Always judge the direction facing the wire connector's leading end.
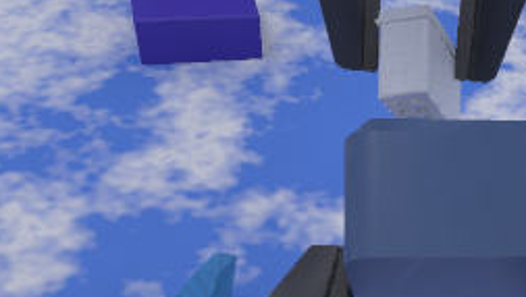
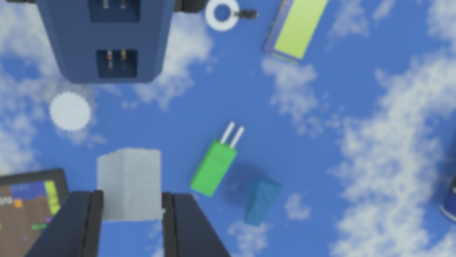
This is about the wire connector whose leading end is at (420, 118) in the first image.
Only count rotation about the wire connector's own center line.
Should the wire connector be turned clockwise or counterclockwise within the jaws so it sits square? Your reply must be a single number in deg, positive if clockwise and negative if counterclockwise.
22
